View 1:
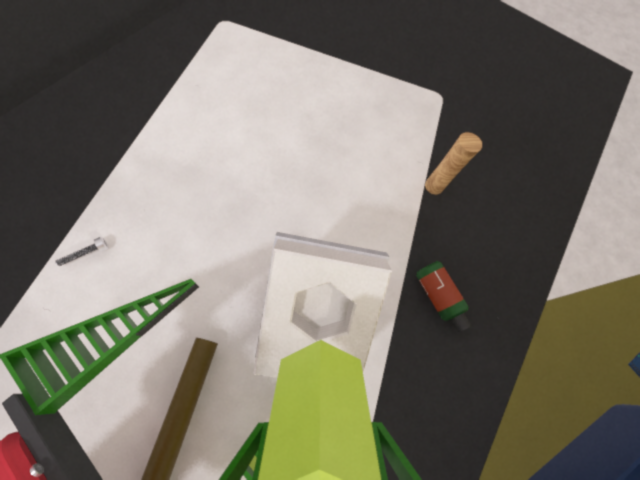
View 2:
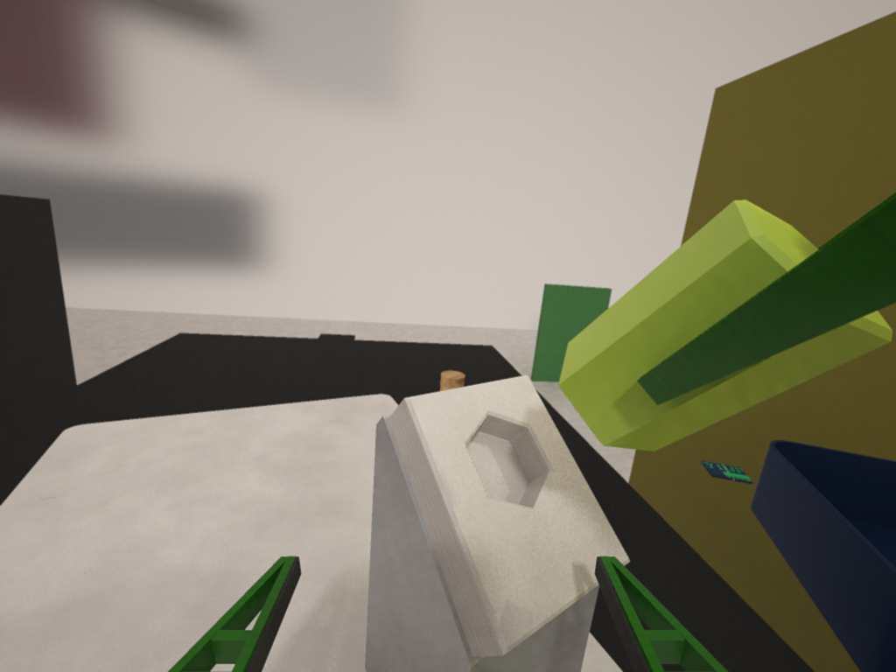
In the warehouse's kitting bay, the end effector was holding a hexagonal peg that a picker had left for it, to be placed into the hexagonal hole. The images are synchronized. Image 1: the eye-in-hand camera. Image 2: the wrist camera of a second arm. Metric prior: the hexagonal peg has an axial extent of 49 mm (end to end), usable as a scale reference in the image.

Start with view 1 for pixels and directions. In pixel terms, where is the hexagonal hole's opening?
(322,313)
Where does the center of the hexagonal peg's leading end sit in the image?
(320,376)
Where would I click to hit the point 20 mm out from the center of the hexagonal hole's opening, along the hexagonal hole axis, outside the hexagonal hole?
(322,337)
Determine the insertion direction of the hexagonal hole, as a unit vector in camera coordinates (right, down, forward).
[0.00, -0.30, 0.96]
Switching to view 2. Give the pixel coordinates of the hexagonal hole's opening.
(511,457)
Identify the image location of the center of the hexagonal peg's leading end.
(605,396)
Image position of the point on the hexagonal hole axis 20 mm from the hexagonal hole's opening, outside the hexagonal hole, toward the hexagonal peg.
(548,433)
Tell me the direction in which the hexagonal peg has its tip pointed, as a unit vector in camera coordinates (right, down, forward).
[-0.44, 0.57, 0.69]
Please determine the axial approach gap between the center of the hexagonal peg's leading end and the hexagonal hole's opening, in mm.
44.2
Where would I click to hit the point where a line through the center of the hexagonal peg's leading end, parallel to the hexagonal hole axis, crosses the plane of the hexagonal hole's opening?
(509,459)
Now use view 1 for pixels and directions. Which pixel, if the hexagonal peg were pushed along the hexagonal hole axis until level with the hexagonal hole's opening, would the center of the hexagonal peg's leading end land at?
(320,314)
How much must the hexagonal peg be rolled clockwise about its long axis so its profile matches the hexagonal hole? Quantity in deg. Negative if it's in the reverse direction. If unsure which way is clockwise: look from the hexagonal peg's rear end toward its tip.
11
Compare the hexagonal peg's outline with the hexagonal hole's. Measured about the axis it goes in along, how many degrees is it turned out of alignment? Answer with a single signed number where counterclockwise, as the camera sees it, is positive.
+11 degrees
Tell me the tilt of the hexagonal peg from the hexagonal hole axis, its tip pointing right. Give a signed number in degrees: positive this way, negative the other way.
0
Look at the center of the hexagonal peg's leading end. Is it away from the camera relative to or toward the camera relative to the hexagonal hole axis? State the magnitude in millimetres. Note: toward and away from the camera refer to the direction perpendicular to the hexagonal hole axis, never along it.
0.3 mm away
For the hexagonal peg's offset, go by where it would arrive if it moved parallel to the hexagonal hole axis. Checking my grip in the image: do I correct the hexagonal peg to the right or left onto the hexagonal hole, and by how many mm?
Right, 1.0 mm
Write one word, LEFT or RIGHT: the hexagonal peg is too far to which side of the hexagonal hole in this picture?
LEFT
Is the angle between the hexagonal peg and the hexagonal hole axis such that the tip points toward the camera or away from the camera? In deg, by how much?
0 deg
